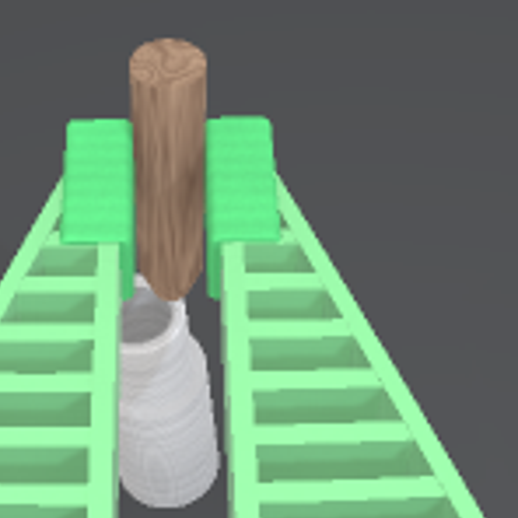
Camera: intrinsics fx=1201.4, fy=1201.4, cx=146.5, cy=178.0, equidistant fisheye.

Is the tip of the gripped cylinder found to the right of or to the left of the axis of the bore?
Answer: Right
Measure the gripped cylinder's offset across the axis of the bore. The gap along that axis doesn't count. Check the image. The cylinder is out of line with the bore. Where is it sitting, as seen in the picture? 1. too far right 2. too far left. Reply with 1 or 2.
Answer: 1
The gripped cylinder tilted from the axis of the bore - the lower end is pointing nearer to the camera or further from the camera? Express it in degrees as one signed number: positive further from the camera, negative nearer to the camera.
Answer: -2.2
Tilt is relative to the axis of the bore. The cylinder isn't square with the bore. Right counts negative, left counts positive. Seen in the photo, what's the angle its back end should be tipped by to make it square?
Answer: 5.3°
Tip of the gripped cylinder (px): (170, 287)
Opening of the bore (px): (136, 311)
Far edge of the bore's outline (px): (132, 284)
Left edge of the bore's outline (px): (103, 318)
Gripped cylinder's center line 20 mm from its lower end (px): (169, 191)
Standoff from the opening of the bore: 6.6 mm
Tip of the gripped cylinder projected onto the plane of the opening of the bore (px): (175, 313)
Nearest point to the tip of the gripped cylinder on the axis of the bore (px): (131, 286)
